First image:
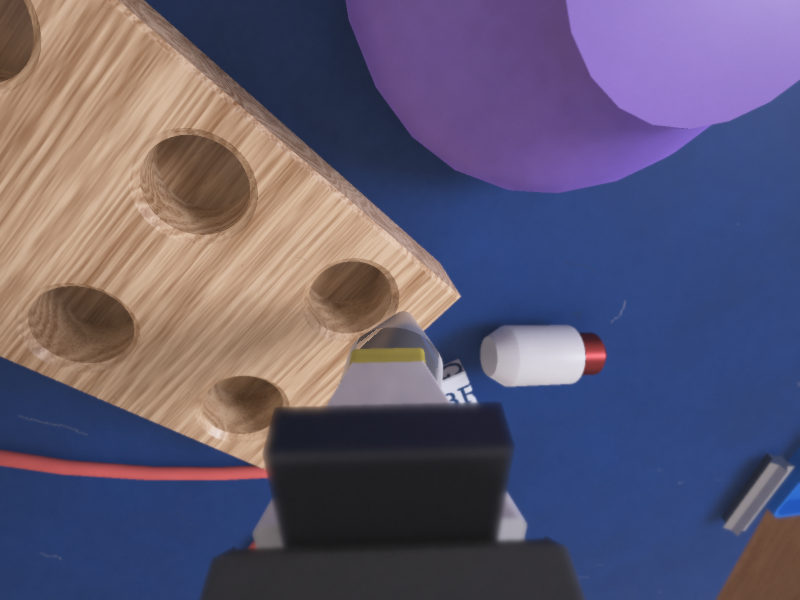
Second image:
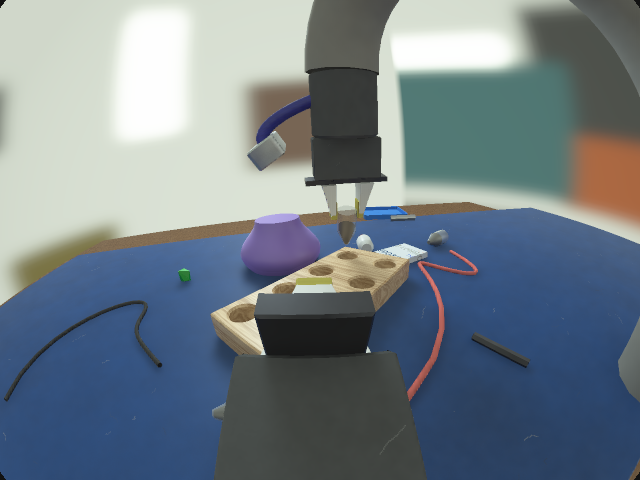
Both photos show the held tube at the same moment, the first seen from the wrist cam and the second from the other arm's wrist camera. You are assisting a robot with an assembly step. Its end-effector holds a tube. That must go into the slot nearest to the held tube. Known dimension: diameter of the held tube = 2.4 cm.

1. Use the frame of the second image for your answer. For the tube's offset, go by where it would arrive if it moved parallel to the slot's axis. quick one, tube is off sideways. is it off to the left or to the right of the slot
to the left
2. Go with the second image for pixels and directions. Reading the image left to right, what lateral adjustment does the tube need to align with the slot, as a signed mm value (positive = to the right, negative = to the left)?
+1.8 mm
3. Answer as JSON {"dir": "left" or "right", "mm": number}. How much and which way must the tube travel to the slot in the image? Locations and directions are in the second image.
{"dir": "right", "mm": 1.8}
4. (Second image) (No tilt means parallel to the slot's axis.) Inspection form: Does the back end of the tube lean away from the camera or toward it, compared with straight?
The back end leans 18° toward the camera.
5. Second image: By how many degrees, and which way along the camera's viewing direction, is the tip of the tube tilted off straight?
18° away from the camera
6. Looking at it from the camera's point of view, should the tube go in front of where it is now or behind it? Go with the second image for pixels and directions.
front
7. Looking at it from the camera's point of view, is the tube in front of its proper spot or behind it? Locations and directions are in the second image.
behind
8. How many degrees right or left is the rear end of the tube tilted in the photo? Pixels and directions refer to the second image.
3° right.
